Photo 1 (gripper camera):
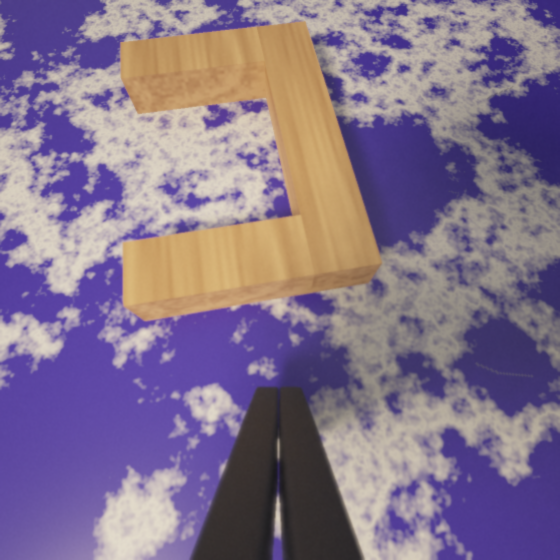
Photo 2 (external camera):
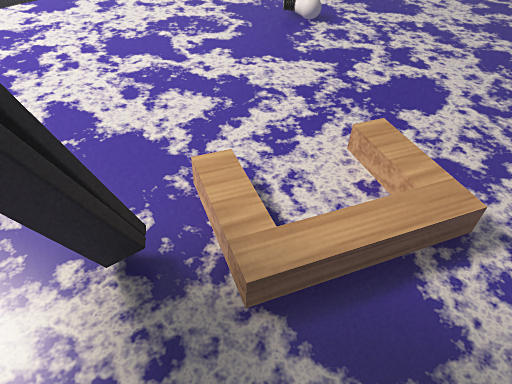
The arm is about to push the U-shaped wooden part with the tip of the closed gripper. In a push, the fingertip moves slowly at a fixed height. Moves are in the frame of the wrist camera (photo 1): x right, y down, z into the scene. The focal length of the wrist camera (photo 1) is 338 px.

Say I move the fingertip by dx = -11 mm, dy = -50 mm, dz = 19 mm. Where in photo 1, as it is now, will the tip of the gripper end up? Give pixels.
(248, 261)

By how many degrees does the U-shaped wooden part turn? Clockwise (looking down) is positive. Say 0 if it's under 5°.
0
